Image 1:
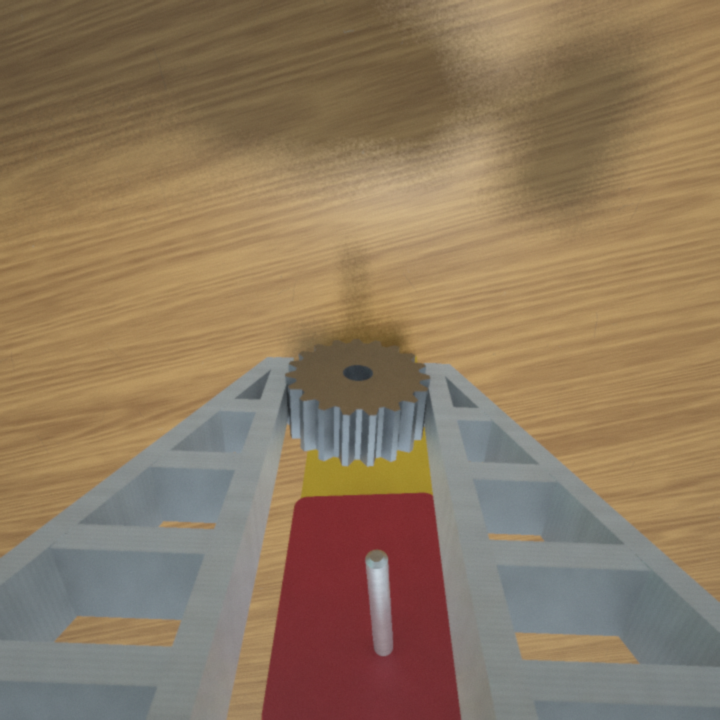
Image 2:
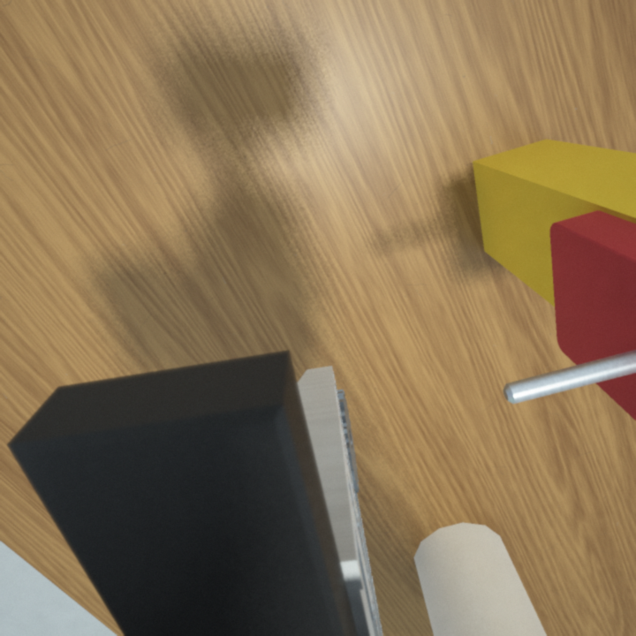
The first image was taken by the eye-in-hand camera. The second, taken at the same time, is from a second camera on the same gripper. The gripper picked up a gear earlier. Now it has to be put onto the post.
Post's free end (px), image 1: (376, 556)
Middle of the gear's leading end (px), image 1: (356, 420)
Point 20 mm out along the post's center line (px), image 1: (371, 495)
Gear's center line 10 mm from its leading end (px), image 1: (357, 375)
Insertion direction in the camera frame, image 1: [0.07, 0.84, 0.54]
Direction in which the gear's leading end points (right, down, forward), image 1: [-0.03, 0.86, 0.51]
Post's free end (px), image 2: (505, 394)
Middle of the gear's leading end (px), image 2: (350, 439)
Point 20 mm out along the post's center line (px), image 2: (426, 415)
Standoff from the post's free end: 40 mm
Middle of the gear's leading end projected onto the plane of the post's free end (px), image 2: (505, 399)
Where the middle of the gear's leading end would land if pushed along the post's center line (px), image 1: (368, 554)
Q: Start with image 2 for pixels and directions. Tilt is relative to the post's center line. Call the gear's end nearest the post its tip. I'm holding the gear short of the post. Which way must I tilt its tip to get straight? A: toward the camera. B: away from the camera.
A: A
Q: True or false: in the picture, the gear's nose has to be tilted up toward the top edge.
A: True
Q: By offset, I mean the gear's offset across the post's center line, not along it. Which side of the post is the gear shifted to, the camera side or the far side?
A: The far side, 2 mm.
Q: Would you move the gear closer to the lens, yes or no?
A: Yes
